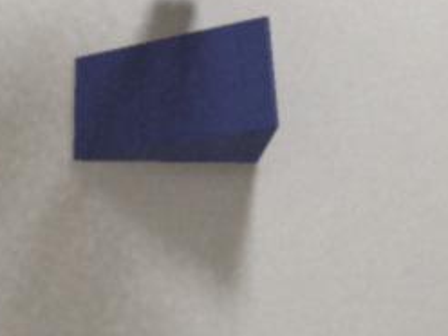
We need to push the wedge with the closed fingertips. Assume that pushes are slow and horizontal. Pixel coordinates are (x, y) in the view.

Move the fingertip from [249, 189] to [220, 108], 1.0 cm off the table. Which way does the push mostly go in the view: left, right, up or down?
up

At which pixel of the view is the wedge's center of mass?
[193, 97]

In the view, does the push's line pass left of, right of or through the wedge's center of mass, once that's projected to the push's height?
Right of it

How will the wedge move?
It slides, and turns counterclockwise by about 15° (seen from above).
